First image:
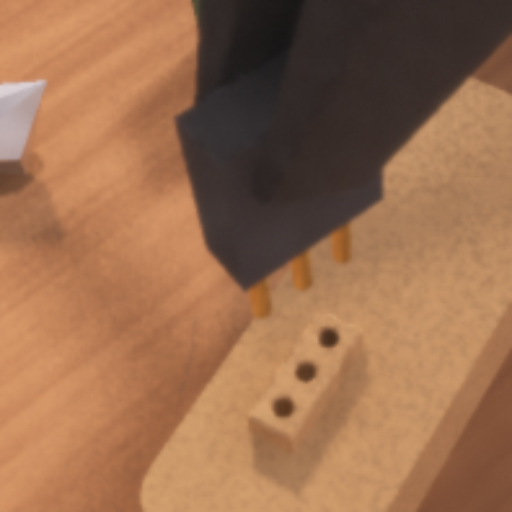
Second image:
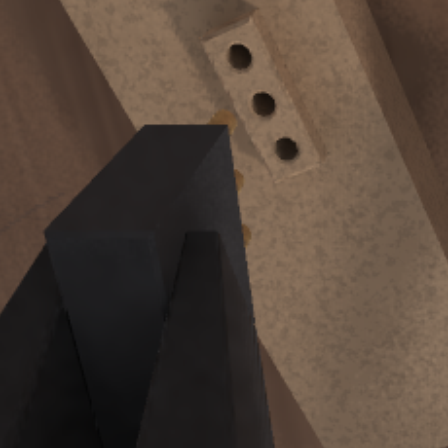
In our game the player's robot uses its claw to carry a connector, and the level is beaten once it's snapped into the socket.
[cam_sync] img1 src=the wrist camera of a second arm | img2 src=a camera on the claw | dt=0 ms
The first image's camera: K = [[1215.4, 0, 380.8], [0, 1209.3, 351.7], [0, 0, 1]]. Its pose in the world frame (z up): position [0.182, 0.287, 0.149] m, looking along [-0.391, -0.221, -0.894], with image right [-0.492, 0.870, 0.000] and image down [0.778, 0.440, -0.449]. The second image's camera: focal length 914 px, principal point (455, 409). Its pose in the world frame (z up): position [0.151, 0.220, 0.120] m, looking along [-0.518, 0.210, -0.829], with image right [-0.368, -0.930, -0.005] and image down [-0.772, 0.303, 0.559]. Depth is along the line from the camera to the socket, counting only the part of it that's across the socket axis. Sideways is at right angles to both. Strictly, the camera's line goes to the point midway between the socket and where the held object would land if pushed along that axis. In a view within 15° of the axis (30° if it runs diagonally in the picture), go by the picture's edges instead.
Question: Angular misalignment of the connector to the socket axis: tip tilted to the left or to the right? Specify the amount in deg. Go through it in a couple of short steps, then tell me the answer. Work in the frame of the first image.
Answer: Tip at (302, 282)
30 mm back along its center line: (281, 94)
If it were straight, that would be at (281, 94)
The difference has a component of 0.0 px to the right
At about 12.64 px/mm, that's 0.0 / 12.64 = 0.0 mm
Its rear end leans asin(0.0 / 30) = 0° that way
Answer: 0°
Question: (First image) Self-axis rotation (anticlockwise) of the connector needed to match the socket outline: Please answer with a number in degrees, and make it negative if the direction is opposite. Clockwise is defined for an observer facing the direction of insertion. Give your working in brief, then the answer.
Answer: Across its tip, its midline runs from (255, 315) to (349, 250)
Matched to the socket, that would run from (271, 327) to (333, 238)
So it's rolled about 22° clockwise
Answer: +22
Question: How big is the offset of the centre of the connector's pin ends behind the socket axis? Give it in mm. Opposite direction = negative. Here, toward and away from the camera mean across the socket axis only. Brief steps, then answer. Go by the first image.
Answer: The first image: tip at (302, 282), socket at (305, 371)
The second image: tip at (233, 179), socket at (262, 105)
Let g be the gap along the axis, d the offset away from the first image's camera, and s the offset to the right in the first image
s ≈ 0.9 mm
In the first image it looks 9.1 mm out along the axis: 0.44 g + 0.9 d - 0.01 s = 9.1
In the second image it looks 1.2 mm across the axis (right is positive): 0.99 d + 0.11 s = 1.2
Solving: g = 18.4 mm, d = 1.1 mm
Answer: +1.1
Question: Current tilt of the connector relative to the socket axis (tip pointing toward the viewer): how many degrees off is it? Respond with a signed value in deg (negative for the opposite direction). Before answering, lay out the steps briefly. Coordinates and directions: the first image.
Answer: If it were straight, the connector would be seen about 30° from end-on
It's seen about 30° from end-on
Its rear end leans 30 - 30 = 0°
Answer: 0
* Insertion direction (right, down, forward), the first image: [0.00, 0.45, 0.89]
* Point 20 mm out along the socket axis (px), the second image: (220, 171)
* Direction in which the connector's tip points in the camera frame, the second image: [0.00, -0.56, 0.83]
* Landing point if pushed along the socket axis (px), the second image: (269, 118)
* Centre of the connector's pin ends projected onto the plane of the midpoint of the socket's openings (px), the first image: (312, 362)
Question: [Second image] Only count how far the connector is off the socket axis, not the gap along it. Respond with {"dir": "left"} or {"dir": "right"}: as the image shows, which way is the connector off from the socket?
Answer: {"dir": "right"}
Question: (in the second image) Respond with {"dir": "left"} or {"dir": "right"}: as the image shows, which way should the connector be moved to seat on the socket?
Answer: {"dir": "left"}
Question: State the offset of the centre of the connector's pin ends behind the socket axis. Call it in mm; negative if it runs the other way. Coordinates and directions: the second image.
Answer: +0.7
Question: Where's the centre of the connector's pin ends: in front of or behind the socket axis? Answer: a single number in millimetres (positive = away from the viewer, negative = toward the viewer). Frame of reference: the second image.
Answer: +0.7
